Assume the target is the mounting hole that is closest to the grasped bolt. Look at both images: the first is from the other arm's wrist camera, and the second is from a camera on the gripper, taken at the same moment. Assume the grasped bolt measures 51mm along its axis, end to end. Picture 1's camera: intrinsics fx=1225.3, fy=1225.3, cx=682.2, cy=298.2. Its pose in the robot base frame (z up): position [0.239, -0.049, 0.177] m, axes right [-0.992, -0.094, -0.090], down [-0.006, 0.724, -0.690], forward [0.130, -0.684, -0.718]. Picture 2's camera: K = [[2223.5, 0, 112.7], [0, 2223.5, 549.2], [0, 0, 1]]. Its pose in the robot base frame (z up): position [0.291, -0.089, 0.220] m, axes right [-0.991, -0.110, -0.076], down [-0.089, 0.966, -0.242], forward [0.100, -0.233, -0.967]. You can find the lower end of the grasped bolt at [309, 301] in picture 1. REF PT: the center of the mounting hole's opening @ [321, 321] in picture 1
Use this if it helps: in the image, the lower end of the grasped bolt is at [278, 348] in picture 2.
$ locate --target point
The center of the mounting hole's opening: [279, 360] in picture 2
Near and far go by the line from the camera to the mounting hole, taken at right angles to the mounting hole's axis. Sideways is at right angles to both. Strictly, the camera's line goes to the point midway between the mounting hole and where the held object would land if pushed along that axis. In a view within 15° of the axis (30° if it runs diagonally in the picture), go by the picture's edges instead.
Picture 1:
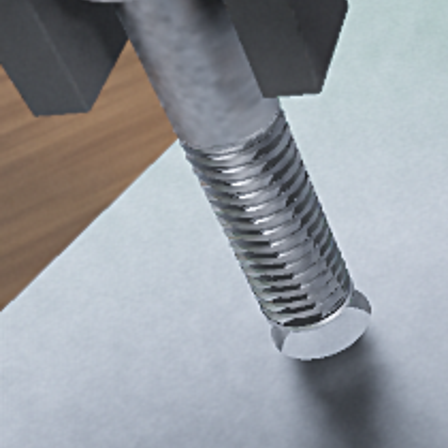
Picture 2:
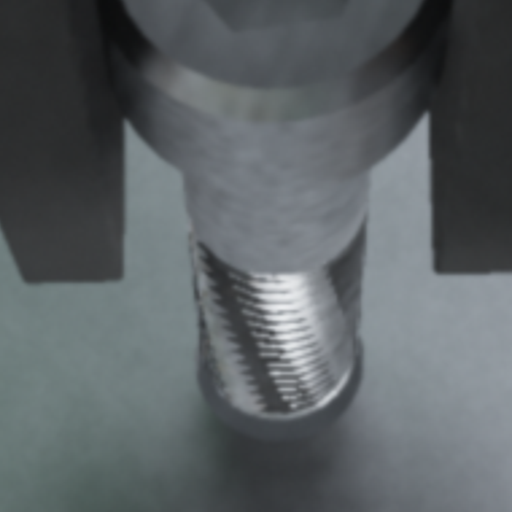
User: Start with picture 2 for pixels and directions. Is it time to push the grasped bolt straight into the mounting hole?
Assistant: Yes. It's lined up and straight, so guide it straight in.

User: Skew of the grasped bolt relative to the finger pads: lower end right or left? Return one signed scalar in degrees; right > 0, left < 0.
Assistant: 0

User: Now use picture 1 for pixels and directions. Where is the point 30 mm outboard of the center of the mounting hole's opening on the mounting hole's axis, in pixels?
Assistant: [223, 101]

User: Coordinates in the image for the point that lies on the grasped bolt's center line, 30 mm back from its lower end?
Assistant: [207, 70]

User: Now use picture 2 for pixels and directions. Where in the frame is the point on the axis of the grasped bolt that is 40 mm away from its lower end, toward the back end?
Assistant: [275, 57]

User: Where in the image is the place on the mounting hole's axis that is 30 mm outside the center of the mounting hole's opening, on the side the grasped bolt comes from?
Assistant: [277, 172]

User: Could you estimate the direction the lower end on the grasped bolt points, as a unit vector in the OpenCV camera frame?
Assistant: [0.08, 0.25, 0.97]

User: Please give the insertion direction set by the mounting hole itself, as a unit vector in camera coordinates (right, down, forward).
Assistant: [0.08, 0.24, 0.97]

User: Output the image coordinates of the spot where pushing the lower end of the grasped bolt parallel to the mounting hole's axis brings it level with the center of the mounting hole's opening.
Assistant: [278, 366]

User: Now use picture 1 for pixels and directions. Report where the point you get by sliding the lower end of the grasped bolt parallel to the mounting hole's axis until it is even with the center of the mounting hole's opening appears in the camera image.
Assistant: [320, 324]
